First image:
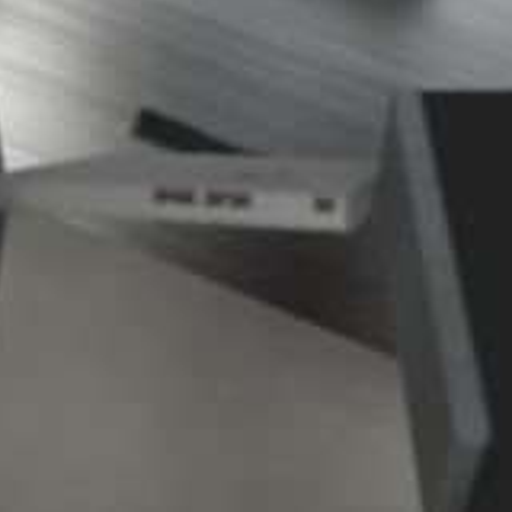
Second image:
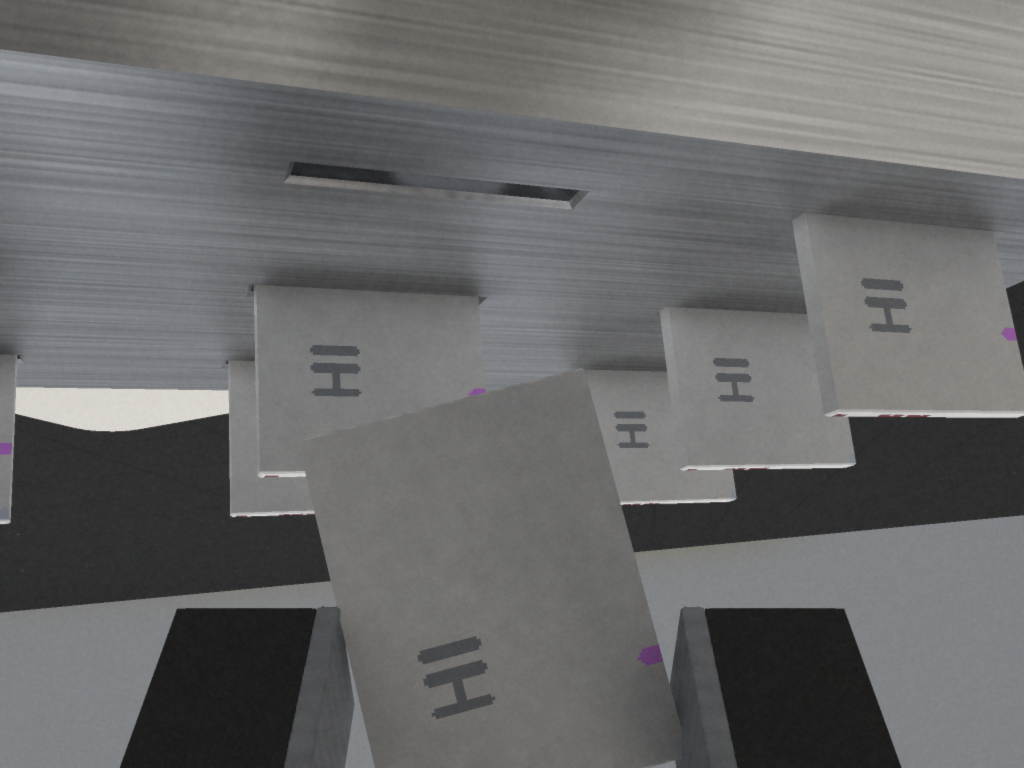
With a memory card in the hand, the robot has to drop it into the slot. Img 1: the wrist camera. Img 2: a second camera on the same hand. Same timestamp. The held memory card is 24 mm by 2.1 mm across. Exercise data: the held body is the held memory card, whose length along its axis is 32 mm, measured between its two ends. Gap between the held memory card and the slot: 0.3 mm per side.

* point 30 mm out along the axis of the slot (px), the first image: (233, 249)
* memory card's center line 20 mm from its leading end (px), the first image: (200, 187)
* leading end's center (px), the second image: (442, 404)
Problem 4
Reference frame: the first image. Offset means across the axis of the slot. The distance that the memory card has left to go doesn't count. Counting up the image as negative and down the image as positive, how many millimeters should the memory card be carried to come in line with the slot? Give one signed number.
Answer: +4 mm
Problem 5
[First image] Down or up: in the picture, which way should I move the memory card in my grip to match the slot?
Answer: down
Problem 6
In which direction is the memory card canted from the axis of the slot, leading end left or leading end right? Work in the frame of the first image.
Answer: right
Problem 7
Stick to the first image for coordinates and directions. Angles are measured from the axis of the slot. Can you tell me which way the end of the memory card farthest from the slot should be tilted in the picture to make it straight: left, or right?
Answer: Right
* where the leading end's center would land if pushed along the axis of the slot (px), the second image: (428, 207)
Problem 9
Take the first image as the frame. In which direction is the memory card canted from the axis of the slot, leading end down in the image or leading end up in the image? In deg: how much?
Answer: 8 degrees down
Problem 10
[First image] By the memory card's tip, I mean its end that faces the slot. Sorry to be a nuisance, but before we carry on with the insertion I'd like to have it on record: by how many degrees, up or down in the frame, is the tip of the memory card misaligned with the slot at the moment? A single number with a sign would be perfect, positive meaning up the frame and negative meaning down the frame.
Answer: -8°
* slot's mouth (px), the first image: (247, 167)
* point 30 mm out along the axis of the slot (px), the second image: (468, 548)
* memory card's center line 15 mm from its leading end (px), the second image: (487, 583)
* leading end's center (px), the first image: (255, 168)
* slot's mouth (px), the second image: (442, 187)
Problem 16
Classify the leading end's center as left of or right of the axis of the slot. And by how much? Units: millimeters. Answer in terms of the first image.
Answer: 1 mm right
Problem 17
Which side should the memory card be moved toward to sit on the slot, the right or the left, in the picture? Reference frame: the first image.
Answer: left
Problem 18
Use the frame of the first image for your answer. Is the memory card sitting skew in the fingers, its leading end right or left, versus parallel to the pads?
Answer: right
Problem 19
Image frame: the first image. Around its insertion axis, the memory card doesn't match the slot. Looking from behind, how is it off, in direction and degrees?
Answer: Counter-clockwise by 21°
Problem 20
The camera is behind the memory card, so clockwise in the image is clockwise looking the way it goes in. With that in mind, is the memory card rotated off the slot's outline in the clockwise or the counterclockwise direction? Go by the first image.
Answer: It's rotated off in the counterclockwise direction.
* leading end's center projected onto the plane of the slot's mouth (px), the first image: (260, 132)
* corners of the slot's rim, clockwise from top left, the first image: (141, 110), (364, 200), (355, 225), (132, 134)
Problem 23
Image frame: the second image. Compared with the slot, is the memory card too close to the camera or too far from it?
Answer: Too far
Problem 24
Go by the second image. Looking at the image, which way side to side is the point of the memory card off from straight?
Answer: Left
